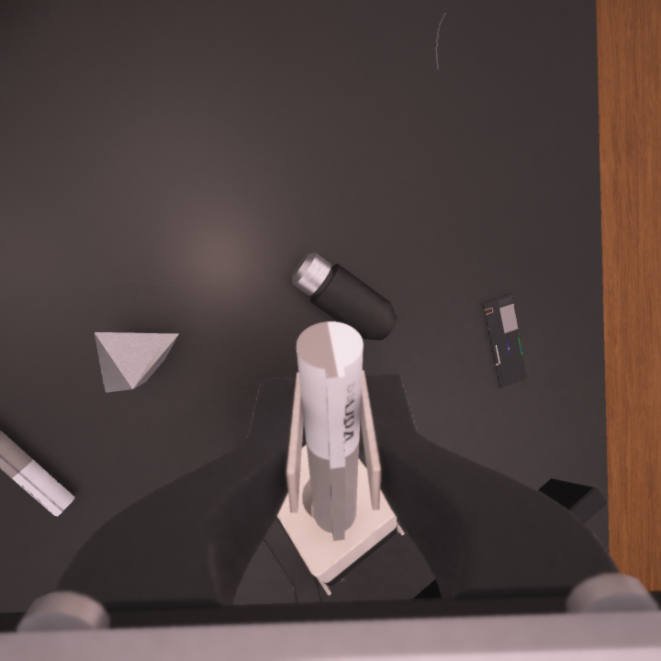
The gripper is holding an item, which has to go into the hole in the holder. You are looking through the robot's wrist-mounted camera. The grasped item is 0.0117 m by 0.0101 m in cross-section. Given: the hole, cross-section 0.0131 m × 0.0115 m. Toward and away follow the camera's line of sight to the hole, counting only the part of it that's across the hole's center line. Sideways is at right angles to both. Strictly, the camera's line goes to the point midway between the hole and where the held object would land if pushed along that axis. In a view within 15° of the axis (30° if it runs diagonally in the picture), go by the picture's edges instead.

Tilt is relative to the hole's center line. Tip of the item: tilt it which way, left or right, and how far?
11° to the right

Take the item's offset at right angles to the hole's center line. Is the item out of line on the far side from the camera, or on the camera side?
On the camera side, 5.3 mm.

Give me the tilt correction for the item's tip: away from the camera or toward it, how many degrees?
Away from the camera, 8°

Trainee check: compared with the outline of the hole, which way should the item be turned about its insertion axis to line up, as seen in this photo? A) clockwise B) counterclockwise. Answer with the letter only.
B
